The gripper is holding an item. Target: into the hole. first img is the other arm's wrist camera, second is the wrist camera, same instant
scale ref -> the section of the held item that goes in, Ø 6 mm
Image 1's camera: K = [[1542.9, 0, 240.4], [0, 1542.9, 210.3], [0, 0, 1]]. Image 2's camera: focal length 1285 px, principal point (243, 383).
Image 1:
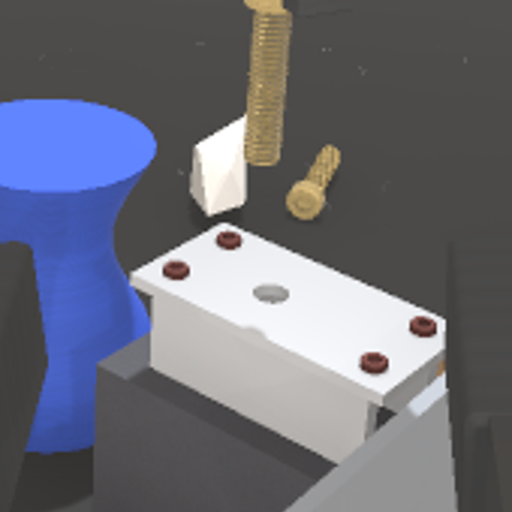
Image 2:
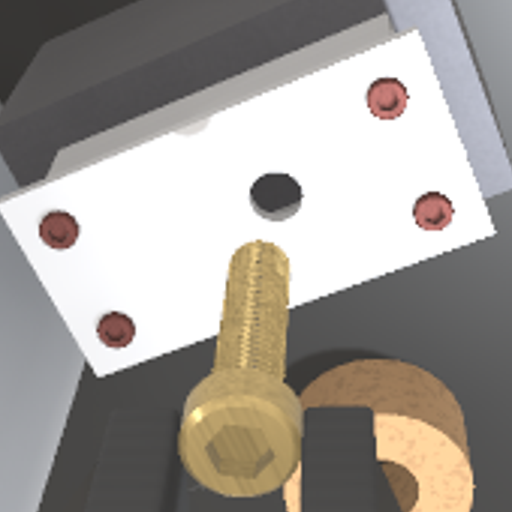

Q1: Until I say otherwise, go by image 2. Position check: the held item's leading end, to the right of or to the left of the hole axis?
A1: left
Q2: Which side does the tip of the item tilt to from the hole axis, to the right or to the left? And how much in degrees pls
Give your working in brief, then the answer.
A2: Tip at (260, 266)
30 mm back along its center line: (240, 446)
If it were straight, that would be at (240, 446)
The difference has a component of 0.0 px to the right
At about 13.38 px/mm, that's 0.0 / 13.38 = 0.0 mm
Its tail end leans asin(0.0 / 30) = 0° that way
So: 0°
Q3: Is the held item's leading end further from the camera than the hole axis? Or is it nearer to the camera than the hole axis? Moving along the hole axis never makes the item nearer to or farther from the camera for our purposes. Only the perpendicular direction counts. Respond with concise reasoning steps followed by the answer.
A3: Image 2: tip at (260, 266), hole at (276, 196)
Image 1: tip at (261, 157), hole at (271, 293)
Let g be the gap along the axis, d the offset away from image 2's camera, and s the offset to the right in image 2
s ≈ -0.9 mm
In image 2 it looks 6.7 mm out along the axis: 0.4 g + 0.92 d + 0.01 s = 6.7
In image 1 it looks 21.3 mm out along the axis: 0.85 g + 0.23 d + 0.46 s = 21.3
Solving: g = 26.7 mm, d = -4.3 mm
So: nearer
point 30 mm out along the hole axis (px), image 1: (285, 133)
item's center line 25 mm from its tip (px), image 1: (273, 9)
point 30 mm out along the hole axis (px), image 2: (264, 324)
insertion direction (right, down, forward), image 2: [0.06, -0.53, 0.85]
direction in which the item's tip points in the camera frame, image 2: [0.06, -0.53, 0.85]
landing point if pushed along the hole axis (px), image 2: (271, 160)
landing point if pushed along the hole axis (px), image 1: (249, 300)
